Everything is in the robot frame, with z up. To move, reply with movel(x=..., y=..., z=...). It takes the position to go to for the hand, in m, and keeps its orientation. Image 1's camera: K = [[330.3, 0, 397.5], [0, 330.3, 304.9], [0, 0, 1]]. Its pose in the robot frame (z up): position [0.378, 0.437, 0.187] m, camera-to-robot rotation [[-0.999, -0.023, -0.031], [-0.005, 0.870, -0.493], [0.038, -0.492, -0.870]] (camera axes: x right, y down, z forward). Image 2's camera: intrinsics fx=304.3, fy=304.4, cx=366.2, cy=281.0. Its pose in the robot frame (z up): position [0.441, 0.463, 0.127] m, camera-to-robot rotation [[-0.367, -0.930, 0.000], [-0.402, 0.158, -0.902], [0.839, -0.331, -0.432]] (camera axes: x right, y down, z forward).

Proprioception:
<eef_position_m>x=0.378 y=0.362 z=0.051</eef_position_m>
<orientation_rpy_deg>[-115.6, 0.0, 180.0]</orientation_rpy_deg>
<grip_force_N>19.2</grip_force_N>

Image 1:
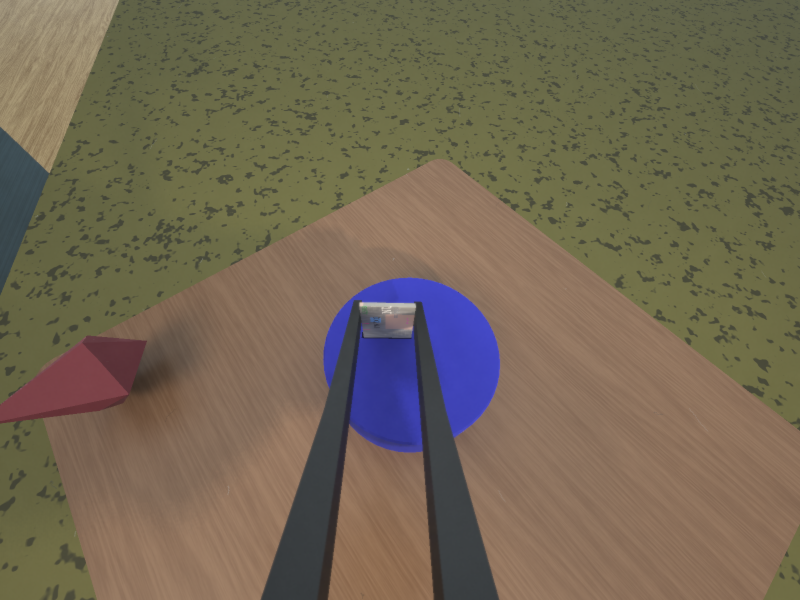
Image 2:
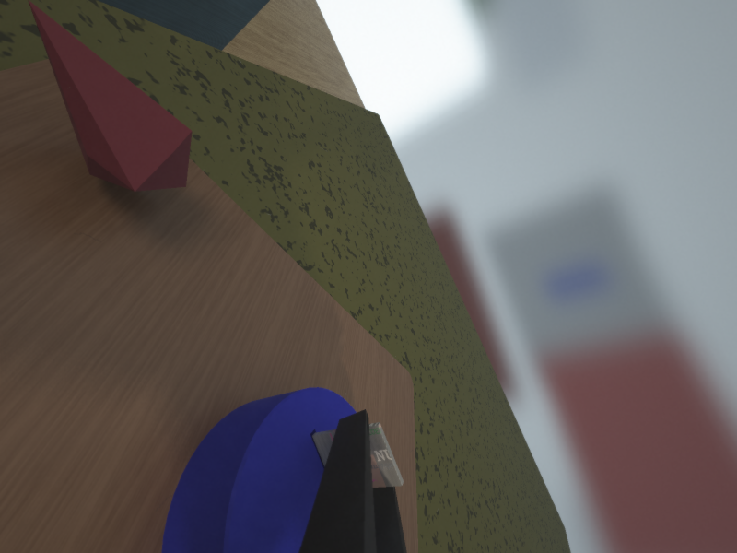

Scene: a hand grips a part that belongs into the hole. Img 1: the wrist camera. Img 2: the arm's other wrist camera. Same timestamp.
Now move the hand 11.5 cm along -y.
movel(x=0.378, y=0.247, z=0.051)

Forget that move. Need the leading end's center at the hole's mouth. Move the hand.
movel(x=0.378, y=0.362, z=0.051)
